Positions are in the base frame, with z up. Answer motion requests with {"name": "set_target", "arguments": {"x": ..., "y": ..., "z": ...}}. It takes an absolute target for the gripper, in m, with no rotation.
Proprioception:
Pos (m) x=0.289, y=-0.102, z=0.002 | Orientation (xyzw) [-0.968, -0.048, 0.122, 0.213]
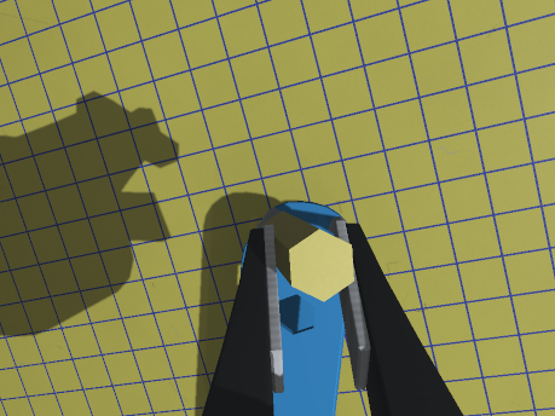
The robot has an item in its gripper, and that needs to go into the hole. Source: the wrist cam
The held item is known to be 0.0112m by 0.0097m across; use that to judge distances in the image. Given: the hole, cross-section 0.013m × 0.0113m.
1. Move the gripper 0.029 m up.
{"name": "set_target", "arguments": {"x": 0.289, "y": -0.102, "z": 0.031}}
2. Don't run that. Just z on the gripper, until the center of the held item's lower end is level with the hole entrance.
{"name": "set_target", "arguments": {"x": 0.289, "y": -0.102, "z": -0.034}}
